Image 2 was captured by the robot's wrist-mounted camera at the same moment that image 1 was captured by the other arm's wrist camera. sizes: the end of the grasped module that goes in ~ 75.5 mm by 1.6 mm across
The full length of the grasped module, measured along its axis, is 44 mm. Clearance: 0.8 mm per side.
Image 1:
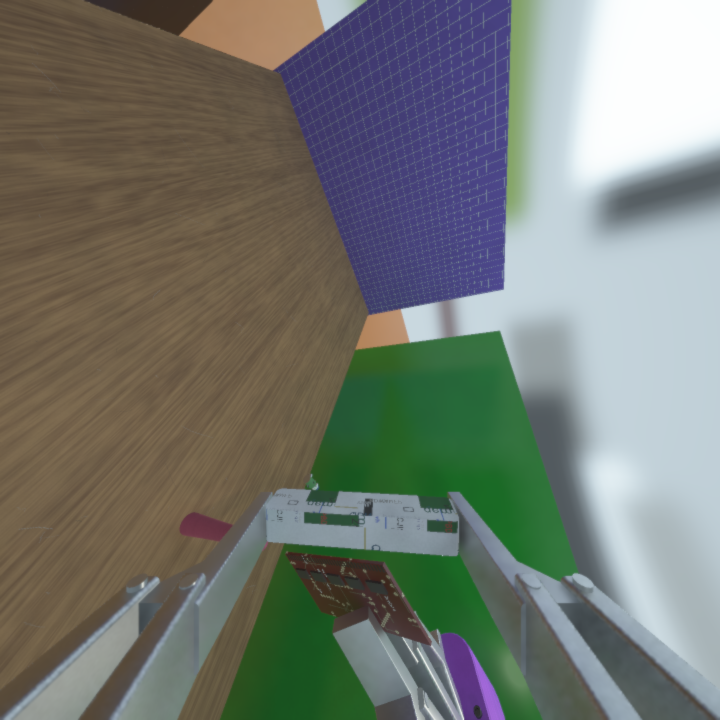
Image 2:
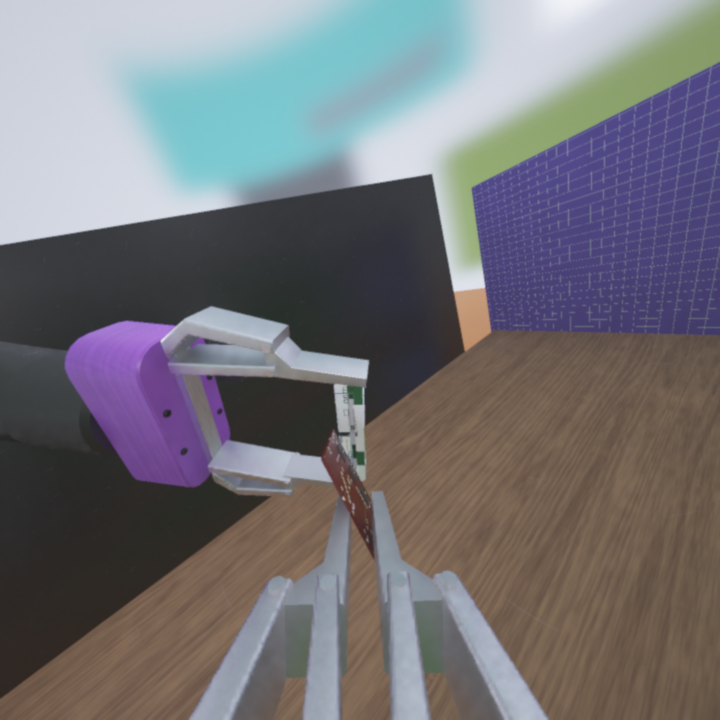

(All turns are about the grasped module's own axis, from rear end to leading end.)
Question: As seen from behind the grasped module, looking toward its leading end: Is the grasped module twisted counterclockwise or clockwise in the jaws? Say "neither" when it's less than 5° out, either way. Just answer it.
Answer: Counterclockwise
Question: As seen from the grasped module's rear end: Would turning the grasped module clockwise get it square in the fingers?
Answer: Yes
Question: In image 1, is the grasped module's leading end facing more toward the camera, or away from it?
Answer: Toward
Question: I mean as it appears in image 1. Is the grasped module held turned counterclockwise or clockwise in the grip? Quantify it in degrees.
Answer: Clockwise, 26.5°
